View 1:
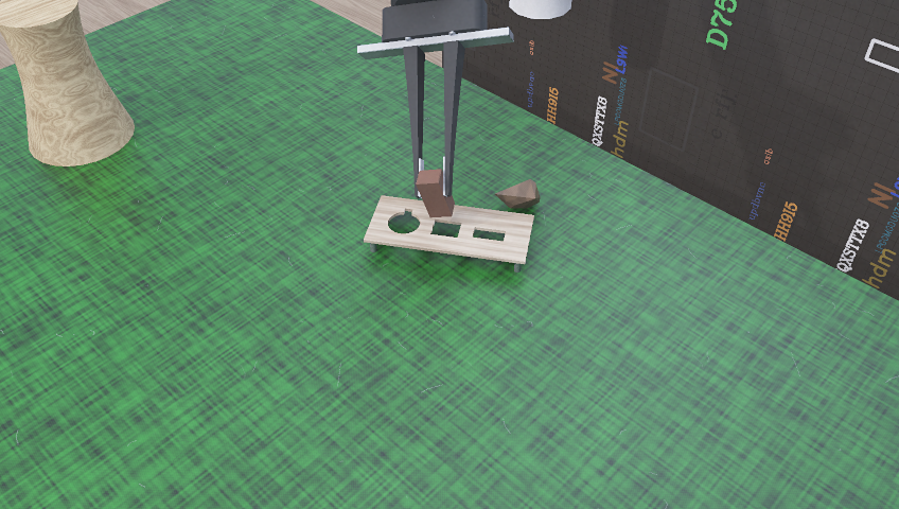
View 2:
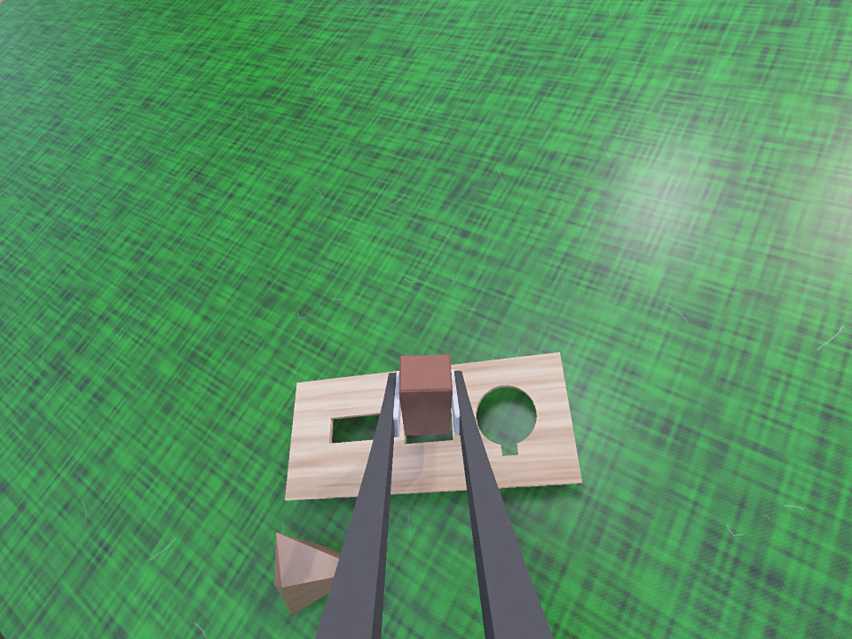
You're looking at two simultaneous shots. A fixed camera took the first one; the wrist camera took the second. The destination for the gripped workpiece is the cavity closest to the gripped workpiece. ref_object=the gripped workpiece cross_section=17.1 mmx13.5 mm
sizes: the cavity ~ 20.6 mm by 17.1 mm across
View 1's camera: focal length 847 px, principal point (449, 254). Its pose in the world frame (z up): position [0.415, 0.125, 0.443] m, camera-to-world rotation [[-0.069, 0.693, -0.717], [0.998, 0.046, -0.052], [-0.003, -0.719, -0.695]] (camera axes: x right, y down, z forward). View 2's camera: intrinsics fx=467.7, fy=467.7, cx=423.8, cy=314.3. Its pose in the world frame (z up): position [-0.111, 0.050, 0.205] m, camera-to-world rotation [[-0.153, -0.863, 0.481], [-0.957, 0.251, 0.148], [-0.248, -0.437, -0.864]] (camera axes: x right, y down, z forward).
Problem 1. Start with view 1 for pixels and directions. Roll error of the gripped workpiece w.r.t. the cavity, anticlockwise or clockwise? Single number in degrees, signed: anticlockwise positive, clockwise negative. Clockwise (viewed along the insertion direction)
1
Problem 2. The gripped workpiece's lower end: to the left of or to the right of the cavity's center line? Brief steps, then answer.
Leading end at (442, 210), cavity at (446, 228)
Gap along the axis ≈ 14.6 mm
Pushed straight in, it lands at (442, 225)
Its miss has a component of 3.2 px to the left
Scale that way ≈ 1.33 px/mm
Offset = 3.2 / 1.33 = 2.4 mm
Answer: Left
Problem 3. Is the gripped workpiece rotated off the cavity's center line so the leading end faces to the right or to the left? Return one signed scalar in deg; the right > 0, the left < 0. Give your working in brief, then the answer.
Leading end at (442, 210)
30 mm back along its center line: (431, 183)
If it were straight, that would be at (442, 179)
The difference has a component of 10.9 px to the left
At about 1.39 px/mm, that's 10.9 / 1.39 = 7.8 mm
Its back end leans asin(7.8 / 30) = 15° that way, so its leading end points to the right
Answer: 15
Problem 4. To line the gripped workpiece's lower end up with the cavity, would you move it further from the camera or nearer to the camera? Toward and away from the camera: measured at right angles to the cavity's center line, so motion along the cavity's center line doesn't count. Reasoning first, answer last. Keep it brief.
View 1: leading end at (442, 210), cavity at (446, 228)
View 2: leading end at (426, 418), cavity at (427, 421)
Let g be the gap along the axis, d the offset away from view 1's camera, and s the offset to the right in view 1
s ≈ -2.4 mm
In view 1 it looks 13.0 mm out along the axis: 0.74 g + 0.67 d = 13.0
In view 2 it looks 1.0 mm out along the axis: 0.34 g - 0.81 d + 0.48 s = 1.0
Solving: g = 14.5 mm, d = 3.4 mm
Answer: Nearer
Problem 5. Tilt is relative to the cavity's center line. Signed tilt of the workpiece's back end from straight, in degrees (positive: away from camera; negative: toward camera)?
-6°
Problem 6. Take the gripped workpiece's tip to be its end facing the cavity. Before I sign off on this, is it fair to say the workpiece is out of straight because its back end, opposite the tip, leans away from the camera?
No
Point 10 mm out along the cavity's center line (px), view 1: (446, 218)
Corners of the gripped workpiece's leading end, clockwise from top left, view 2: (406, 405), (445, 403), (447, 433), (406, 434)
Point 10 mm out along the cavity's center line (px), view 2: (421, 415)
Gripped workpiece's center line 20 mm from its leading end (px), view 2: (425, 396)
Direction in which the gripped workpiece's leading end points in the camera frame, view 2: [0.02, 0.59, 0.81]
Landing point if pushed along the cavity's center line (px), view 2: (435, 427)
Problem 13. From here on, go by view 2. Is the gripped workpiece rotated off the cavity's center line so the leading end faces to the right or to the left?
Left
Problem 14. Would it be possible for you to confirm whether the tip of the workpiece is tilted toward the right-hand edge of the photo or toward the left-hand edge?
It is tilted toward the left-hand edge.
